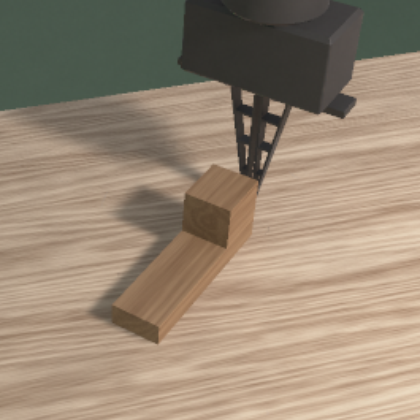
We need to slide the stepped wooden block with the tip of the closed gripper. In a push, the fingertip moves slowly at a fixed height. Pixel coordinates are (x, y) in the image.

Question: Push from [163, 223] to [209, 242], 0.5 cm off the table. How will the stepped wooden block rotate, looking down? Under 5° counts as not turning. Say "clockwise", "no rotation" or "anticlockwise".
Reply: clockwise
